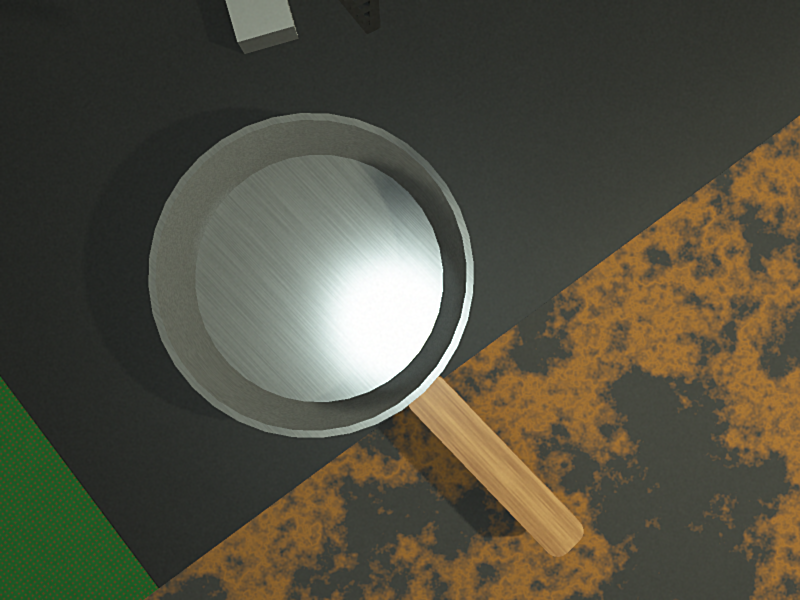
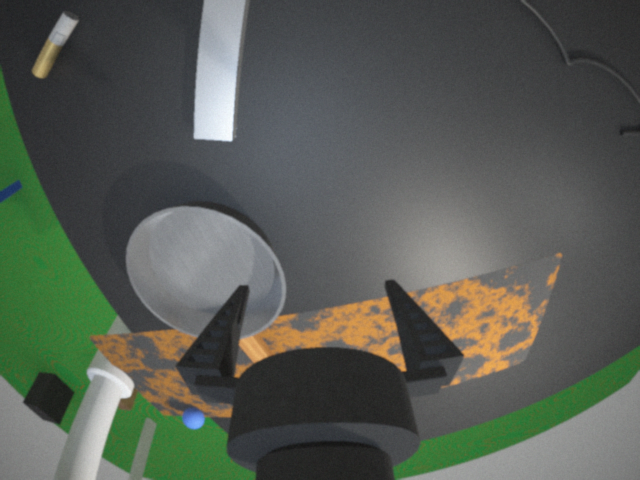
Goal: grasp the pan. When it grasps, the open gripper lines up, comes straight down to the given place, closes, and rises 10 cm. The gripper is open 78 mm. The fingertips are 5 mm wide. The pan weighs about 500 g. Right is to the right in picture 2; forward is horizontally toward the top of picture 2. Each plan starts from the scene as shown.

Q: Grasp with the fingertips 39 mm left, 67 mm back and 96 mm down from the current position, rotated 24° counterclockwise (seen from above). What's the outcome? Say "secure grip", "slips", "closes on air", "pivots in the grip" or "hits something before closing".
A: pivots in the grip

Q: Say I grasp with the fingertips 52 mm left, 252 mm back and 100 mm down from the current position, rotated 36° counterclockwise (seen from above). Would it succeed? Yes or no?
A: No

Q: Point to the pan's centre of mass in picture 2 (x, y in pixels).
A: [211, 276]
